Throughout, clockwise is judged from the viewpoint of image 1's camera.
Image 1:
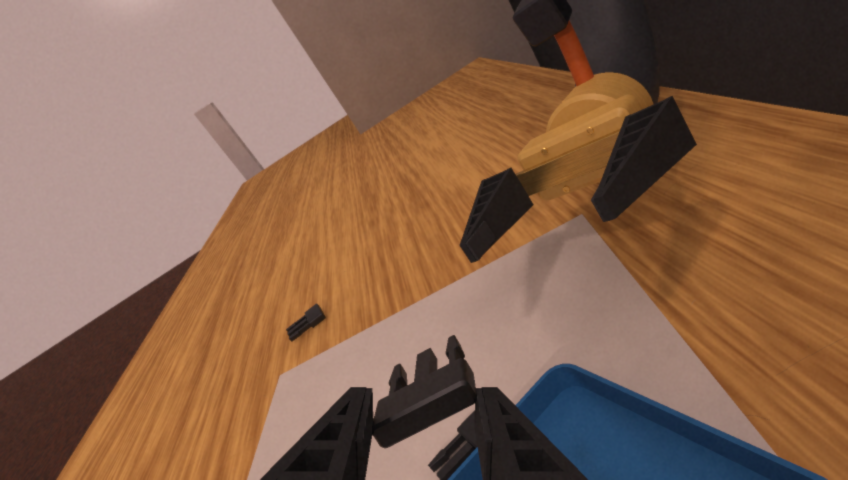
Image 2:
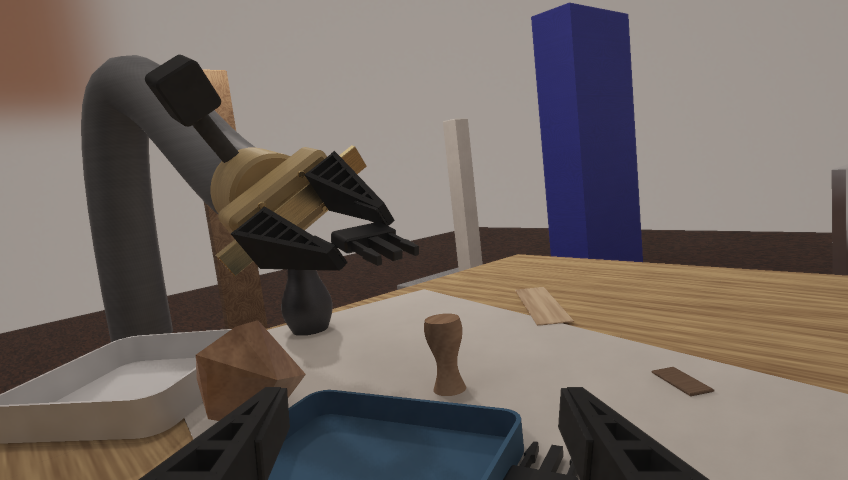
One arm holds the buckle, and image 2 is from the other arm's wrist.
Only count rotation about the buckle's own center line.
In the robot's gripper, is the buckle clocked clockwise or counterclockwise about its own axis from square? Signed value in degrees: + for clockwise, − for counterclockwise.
-30
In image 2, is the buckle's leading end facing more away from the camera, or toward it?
Toward
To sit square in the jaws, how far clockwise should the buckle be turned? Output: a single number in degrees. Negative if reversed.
30
